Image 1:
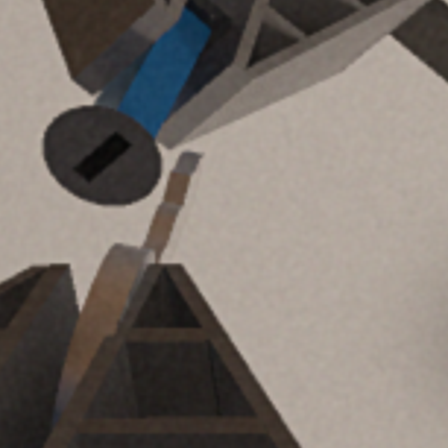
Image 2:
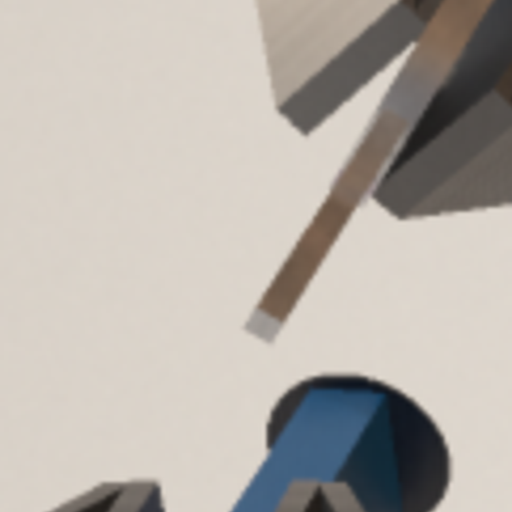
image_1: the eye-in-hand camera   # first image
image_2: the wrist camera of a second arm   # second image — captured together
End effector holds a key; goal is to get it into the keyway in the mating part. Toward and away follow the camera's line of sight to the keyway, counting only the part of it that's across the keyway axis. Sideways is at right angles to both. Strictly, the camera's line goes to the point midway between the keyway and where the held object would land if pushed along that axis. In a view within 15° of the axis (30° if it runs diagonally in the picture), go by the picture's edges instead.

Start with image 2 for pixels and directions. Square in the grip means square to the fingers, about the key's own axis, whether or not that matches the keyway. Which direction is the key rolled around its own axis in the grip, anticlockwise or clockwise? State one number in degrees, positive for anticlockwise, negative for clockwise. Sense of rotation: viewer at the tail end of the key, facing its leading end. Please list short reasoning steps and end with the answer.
Across its leading end, its midline runs from (249, 317) to (277, 334)
Square in the fingers, that would run from (251, 315) to (275, 336)
So it's rolled about 15° clockwise
Answer: -15
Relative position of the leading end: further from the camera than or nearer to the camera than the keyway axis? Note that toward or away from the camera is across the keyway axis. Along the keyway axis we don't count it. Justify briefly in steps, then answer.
Image 2: leading end at (263, 326), keyway at (358, 453)
Image 1: leading end at (193, 160), keyway at (102, 156)
Let g be the gap along the axis, d the offset away from image 2's camera, and s the offset to the right in image 2
s ≈ -10.5 mm
In image 2 it looks 4.6 mm out along the axis: 0.64 g - 0.76 d - 0.04 s = 4.6
In image 1 it looks -4.2 mm out along the axis: 0.62 g + 0.75 d + 0.26 s = -4.2
Solving: g = 2.1 mm, d = -3.7 mm
Answer: nearer
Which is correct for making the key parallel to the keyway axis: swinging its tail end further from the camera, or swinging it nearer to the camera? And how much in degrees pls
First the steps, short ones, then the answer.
Leading end at (263, 326)
30 mm back along its center line: (393, 121)
If it were straight, that would be at (399, 139)
The difference has a component of 11.8 px nearer to the camera
At about 10.23 px/mm, that's 11.8 / 10.23 = 1.2 mm
Its tail end leans asin(1.2 / 30) = 2° that way, so its leading end points further from the camera
Answer: further, 2°
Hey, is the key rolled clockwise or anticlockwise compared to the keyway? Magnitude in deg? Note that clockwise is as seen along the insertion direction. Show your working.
Across its leading end, its midline runs from (249, 317) to (277, 334)
Matched to the keyway, that would run from (248, 325) to (278, 327)
So it's rolled about 34° anticlockwise
Answer: anticlockwise, 34°
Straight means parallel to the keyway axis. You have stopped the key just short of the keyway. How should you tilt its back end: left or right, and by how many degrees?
Right, 2°
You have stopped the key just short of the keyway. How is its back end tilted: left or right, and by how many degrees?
Left, 2°
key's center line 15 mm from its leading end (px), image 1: (161, 236)
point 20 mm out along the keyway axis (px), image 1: (42, 263)
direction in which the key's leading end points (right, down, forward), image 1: [0.00, -0.50, 0.87]
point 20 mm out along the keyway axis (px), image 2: (443, 312)
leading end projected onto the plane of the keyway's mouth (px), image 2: (252, 341)
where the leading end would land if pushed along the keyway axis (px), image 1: (197, 150)
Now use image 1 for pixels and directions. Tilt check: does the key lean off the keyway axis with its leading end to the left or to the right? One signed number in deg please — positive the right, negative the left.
-1
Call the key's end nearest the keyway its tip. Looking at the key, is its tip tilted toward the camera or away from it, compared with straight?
away
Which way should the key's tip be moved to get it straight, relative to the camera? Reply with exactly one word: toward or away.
toward
